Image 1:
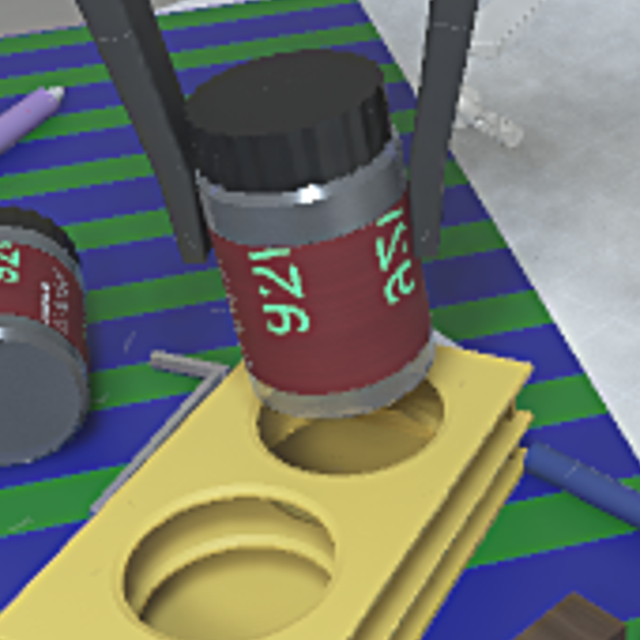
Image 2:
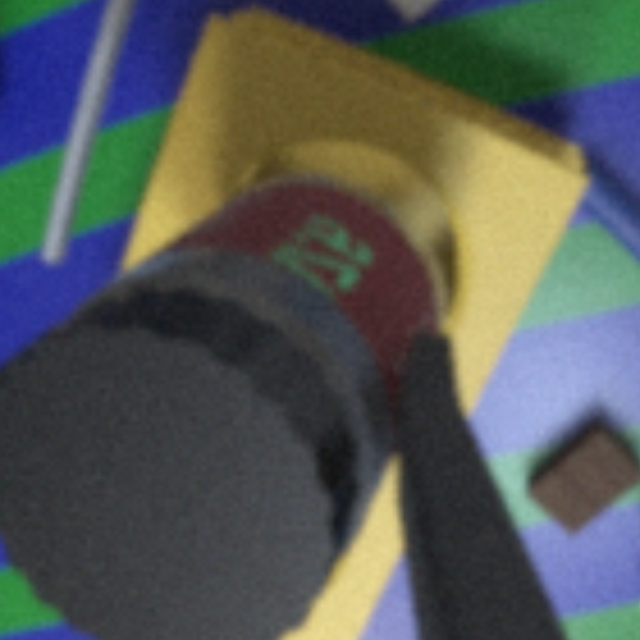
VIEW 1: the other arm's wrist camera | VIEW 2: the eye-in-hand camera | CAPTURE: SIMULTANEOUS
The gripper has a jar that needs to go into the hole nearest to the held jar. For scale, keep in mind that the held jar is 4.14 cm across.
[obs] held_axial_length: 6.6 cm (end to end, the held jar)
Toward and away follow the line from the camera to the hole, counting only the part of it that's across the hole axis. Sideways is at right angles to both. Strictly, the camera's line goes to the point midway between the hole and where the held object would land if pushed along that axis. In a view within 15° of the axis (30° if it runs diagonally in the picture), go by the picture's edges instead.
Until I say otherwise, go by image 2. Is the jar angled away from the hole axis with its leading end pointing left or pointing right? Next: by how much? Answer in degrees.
Right, 5 deg
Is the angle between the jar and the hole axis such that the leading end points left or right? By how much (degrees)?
Right, 5 deg
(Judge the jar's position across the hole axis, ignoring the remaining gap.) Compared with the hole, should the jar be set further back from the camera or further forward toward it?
Further forward
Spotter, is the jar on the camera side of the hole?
No
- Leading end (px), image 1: [344, 368]
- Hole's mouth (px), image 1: [350, 410]
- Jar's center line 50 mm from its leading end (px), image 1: [299, 165]
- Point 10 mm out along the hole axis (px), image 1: [346, 375]
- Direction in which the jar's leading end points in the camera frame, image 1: [0.15, 0.81, 0.57]
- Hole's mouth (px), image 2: [331, 268]
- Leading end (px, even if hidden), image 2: [316, 302]
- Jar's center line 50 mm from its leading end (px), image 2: [200, 442]
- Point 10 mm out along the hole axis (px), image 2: [320, 287]
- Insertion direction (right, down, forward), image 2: [0.01, -0.49, 0.87]
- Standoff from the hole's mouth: 13.0 mm
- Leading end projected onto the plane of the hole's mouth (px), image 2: [330, 277]
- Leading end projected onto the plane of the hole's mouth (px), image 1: [349, 414]
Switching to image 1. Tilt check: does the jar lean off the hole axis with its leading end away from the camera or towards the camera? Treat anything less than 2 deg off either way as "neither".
neither
